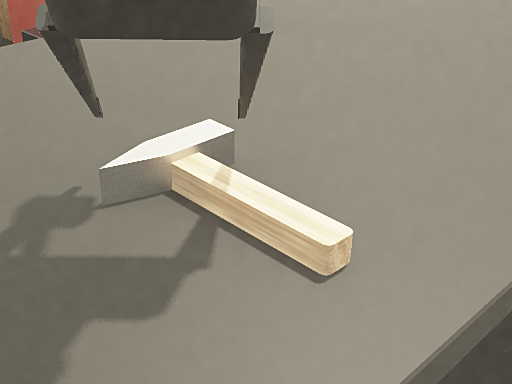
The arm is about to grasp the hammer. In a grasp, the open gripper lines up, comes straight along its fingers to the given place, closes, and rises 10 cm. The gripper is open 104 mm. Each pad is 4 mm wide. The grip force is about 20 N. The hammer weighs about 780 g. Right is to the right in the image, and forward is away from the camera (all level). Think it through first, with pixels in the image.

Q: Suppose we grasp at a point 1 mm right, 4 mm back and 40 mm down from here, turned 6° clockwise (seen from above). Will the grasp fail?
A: Open fingertips: [109, 161] and [238, 168]
Their height above the table: 14 mm
Way in: clear.
The fingers overlap it by 23 mm from their tips.
They meet a corner or a slope.
That's too steep for friction to hold.
Answer: Yes.
